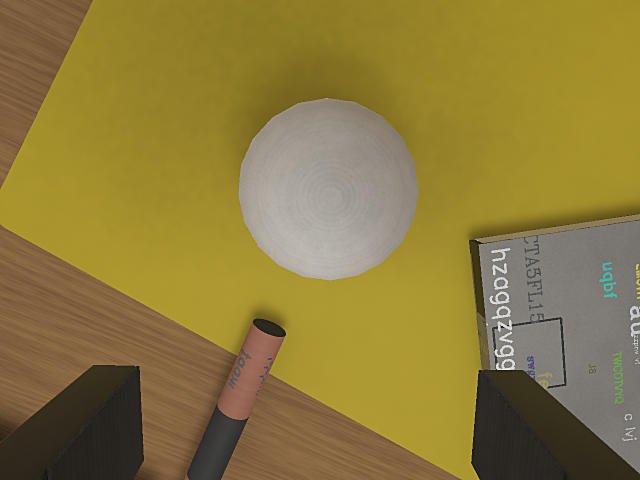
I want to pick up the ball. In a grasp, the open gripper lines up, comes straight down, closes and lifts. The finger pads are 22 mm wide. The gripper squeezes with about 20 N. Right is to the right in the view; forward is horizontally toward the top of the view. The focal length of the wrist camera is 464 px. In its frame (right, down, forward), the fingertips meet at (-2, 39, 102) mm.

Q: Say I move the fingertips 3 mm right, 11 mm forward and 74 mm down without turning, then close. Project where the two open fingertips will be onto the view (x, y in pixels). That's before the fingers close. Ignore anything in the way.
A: (219, 279) and (415, 282)

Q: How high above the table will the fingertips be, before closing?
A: 38 mm

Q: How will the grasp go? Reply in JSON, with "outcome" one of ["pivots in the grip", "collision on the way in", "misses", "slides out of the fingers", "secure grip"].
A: {"outcome": "slides out of the fingers"}
